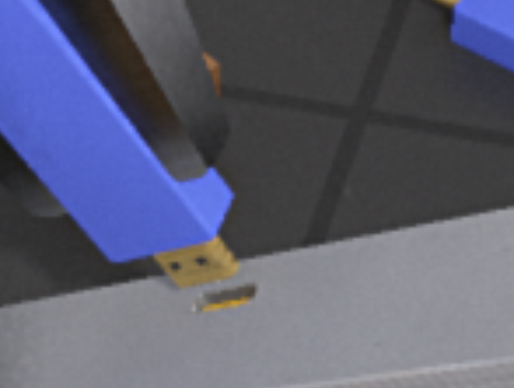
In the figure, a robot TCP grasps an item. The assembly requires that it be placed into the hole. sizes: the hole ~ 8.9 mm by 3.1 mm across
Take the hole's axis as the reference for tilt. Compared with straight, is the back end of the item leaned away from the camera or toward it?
Toward the camera
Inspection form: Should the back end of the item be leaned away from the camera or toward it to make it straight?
The back end should be leaned 4° away from the camera.
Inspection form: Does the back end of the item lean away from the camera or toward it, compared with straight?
The back end leans 4° toward the camera.
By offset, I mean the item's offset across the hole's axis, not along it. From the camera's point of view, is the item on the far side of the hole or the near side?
The far side
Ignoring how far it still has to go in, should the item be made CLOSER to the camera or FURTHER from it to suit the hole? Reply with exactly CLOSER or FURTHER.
CLOSER
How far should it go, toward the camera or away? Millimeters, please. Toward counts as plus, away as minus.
+2 mm
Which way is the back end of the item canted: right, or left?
It's canted left.
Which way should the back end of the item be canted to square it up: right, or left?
It should be canted right.
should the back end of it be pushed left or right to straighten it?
right
